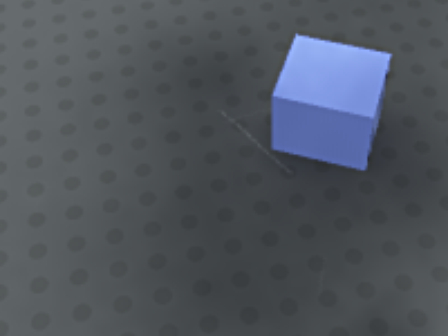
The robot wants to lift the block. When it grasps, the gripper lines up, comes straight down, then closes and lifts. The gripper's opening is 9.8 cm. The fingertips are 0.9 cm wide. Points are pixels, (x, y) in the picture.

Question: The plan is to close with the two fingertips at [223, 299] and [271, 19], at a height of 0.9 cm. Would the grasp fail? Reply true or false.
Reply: true
